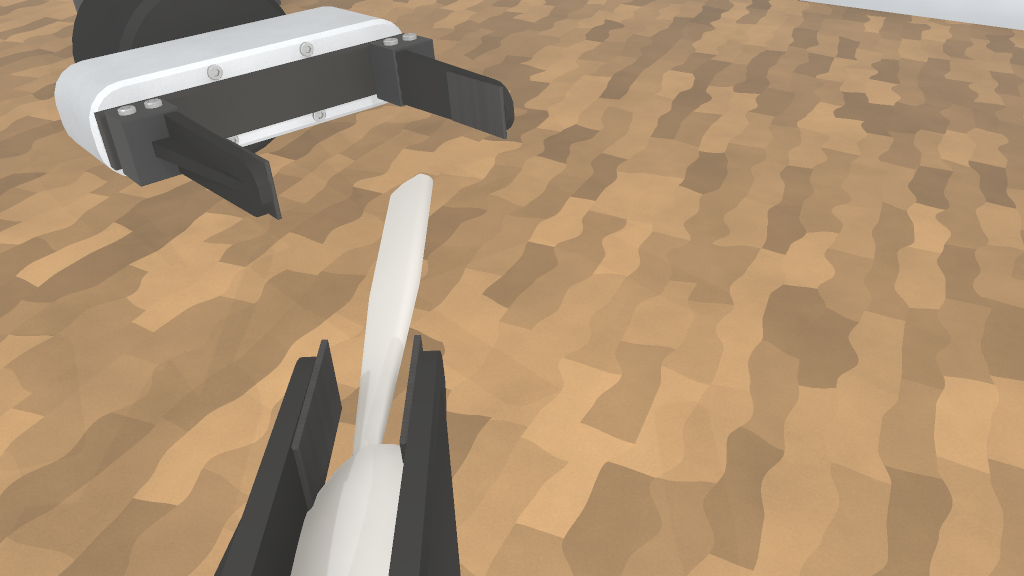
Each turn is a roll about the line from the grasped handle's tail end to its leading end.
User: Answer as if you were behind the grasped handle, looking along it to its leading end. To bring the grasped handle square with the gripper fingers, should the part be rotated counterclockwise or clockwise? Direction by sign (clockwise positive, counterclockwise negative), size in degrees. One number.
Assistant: +30
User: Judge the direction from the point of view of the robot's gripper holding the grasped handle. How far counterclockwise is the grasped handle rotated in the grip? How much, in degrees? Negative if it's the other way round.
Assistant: +30
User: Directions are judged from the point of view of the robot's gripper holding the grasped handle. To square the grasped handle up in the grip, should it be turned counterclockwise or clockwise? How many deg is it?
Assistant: Clockwise, 30°
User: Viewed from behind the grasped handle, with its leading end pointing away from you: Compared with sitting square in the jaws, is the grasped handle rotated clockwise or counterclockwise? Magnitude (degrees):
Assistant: Counterclockwise, 30°
